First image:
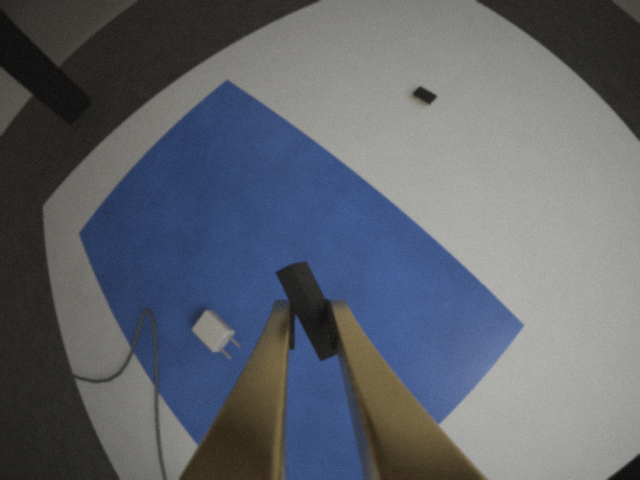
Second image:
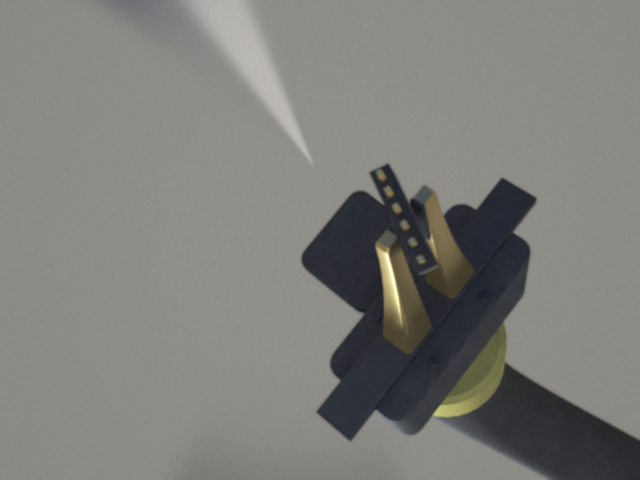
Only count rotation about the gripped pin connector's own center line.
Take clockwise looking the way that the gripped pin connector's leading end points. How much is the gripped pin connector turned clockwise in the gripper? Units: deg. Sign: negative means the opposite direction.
-28

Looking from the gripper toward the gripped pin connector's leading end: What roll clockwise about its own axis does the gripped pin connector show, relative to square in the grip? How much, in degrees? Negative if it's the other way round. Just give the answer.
-28

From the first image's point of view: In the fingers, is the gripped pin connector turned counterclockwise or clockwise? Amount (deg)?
counterclockwise, 28 degrees

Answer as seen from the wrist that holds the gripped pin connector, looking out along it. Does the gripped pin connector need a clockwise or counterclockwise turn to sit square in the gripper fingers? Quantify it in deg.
clockwise, 28 degrees
